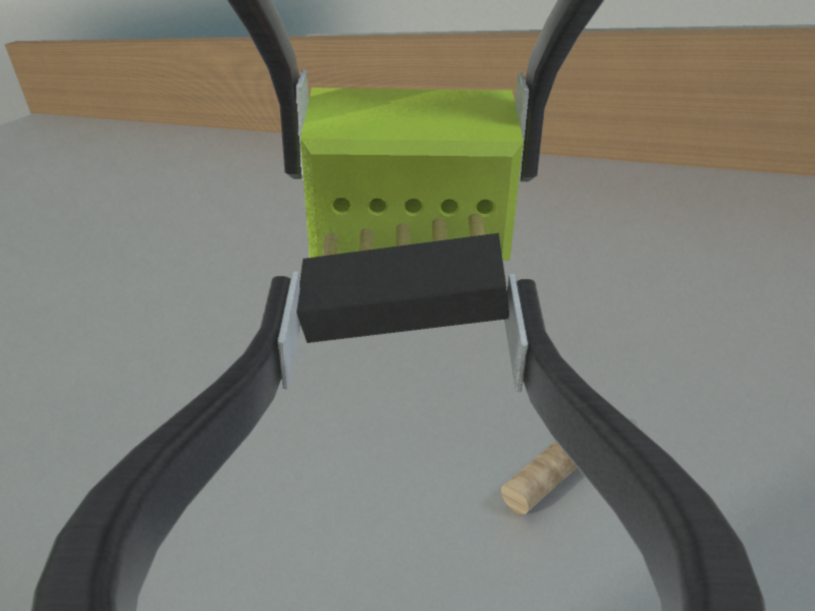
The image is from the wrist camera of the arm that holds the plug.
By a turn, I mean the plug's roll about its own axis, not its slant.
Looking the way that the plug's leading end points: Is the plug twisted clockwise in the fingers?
no

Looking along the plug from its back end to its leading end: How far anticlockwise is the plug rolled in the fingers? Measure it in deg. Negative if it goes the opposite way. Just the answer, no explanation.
10

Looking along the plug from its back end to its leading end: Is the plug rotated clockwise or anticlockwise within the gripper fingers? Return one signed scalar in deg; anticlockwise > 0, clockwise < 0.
10

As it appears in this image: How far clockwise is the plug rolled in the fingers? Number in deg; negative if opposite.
-10
